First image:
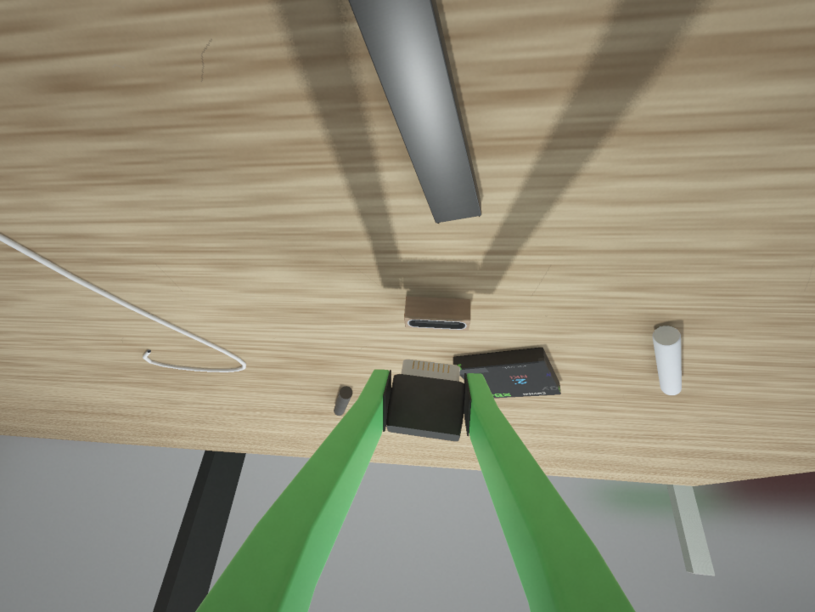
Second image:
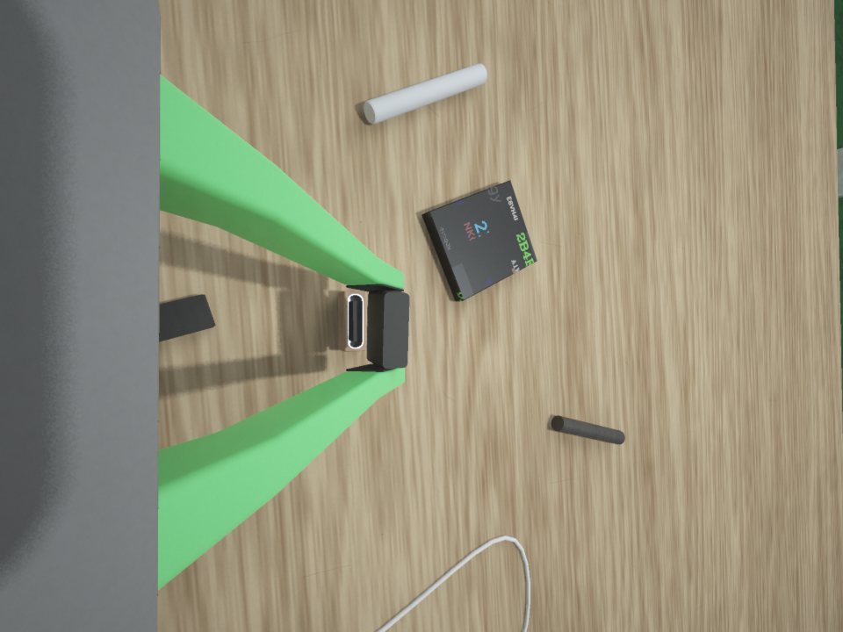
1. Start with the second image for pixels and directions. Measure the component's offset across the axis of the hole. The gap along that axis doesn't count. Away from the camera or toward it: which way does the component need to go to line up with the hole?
toward

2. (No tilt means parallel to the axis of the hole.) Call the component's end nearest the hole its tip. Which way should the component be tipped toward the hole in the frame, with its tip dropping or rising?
dropping

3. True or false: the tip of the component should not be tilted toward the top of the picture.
True

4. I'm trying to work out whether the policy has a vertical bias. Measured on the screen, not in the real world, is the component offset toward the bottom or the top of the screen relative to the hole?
Bottom

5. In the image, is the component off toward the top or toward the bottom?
Bottom

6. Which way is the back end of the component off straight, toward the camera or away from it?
Toward the camera, by 4°.
